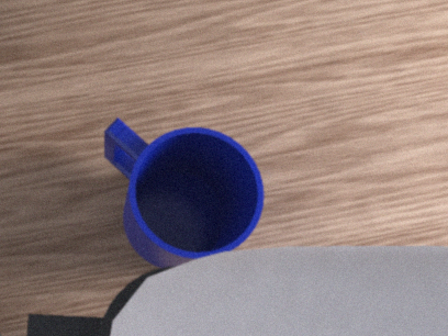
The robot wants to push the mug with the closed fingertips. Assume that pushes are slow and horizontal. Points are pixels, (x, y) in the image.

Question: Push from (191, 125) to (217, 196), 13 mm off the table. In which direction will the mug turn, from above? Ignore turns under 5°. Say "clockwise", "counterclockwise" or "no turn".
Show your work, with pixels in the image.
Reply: In the image, it goes mostly down.
The center of mass is at (175, 201). Projected to the push's height, it's at (170, 209).
The push's line passes right of the center of mass.
Pushing down, right of the center of mass, turns it clockwise.
Answer: clockwise
